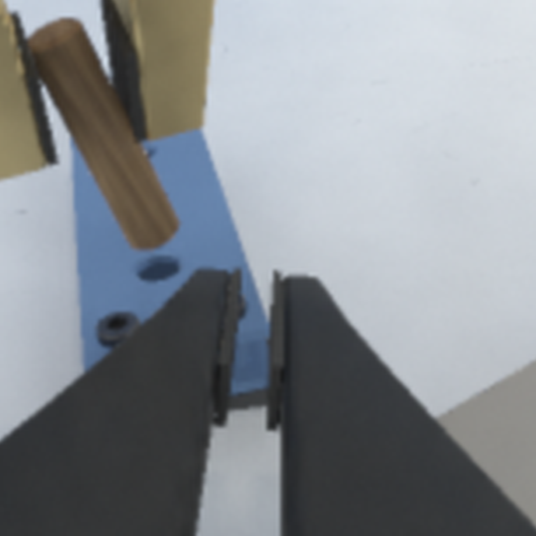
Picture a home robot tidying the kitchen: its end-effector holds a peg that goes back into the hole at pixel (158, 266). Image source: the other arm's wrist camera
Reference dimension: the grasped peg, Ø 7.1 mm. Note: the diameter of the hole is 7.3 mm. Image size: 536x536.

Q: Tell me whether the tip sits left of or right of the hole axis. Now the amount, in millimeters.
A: Right, 0.6 mm
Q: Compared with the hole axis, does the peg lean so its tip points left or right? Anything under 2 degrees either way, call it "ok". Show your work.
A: Tip at (155,235)
20 mm back along its center line: (88,104)
If it were straight, that would be at (126,90)
The difference has a component of 39.8 px left
At about 8.67 px/mm, that's 39.8 / 8.67 = 4.6 mm
Its rear end leans asin(4.6 / 20) = 13° that way, so its tip points right
Answer: Right
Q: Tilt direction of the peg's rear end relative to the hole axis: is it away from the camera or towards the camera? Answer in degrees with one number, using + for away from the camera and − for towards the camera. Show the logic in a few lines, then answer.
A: If it were straight, the peg would be seen about 59° from end-on
It's seen about 58° from end-on
Its rear end leans 59 - 58 = 1° towards the camera, so its tip points away from the camera
Answer: -1
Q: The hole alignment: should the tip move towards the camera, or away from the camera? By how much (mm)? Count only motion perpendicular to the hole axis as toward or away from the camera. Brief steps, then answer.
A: Tip at (155,235), hole at (158,266)
Gap along the axis ≈ 18.8 mm
Pushed straight in, it lands at (179,350)
Its miss has a component of 86.9 px towards the camera
Scale that way ≈ 3.93 px/mm
Offset = 86.9 / 3.93 = 22.1 mm
Answer: Away, 22.1 mm
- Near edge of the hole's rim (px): (160,278)
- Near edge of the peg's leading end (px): (158,247)
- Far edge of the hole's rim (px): (155,254)
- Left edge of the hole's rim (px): (135,270)
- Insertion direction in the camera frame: [0.14, 0.84, 0.52]
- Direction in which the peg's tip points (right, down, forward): [0.36, 0.76, 0.54]
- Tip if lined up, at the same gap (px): (136,160)
